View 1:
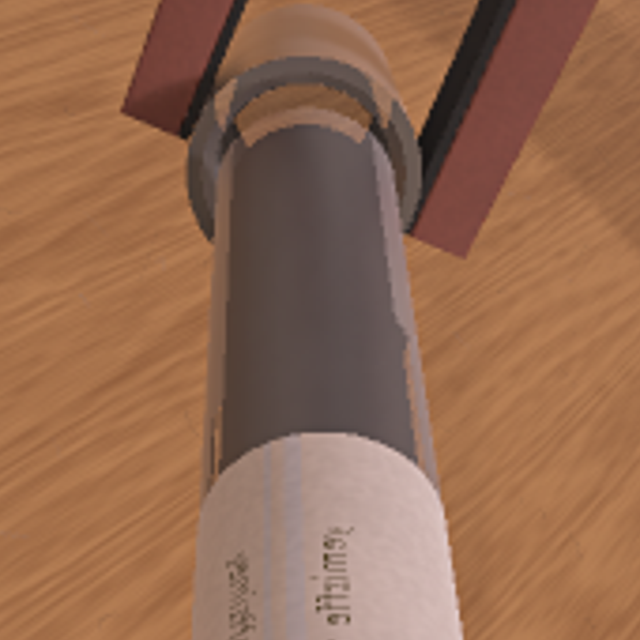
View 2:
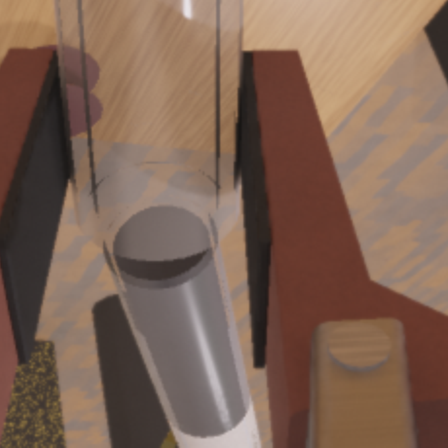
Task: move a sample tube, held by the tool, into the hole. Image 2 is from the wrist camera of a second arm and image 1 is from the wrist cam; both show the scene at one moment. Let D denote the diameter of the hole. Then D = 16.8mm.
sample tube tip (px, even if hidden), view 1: (305, 185)
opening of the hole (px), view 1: (303, 174)
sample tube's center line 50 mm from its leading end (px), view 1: (319, 500)
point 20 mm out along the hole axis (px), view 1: (304, 216)
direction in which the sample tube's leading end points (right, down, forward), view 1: [-0.02, -0.48, 0.88]
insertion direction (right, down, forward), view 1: [0.00, -0.24, 0.97]
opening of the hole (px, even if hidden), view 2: (156, 205)
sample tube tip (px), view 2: (159, 236)
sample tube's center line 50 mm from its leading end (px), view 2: (203, 389)
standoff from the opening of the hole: 5.7 mm
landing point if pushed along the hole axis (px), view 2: (157, 205)
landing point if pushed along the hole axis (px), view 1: (305, 174)

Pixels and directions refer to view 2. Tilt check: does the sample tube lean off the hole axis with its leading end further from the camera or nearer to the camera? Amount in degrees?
nearer, 13°

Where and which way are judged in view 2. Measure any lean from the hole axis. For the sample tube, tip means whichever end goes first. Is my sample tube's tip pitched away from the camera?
No.

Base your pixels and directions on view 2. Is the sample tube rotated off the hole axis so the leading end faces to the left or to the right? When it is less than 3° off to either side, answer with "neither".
left

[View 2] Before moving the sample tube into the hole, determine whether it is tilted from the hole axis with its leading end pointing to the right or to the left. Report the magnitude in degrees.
left, 8°

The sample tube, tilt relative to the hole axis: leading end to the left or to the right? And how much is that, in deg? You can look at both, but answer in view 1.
left, 1°

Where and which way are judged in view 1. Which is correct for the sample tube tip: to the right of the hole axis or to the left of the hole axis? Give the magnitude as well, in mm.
right, 0.1 mm
